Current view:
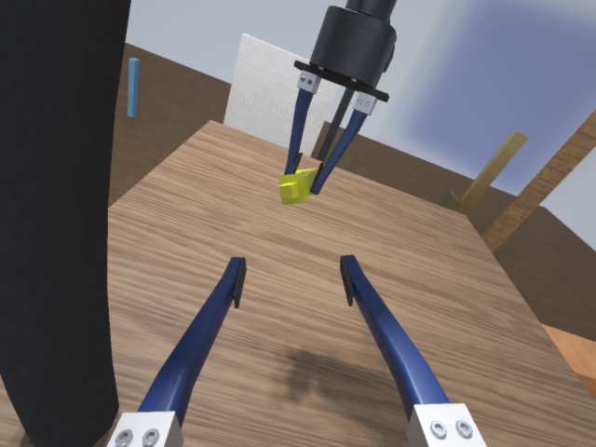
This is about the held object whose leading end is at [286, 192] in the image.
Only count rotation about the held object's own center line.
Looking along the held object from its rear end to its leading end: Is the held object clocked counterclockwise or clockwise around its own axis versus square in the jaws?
Clockwise
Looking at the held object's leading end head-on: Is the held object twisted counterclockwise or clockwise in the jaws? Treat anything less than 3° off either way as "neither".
Counterclockwise
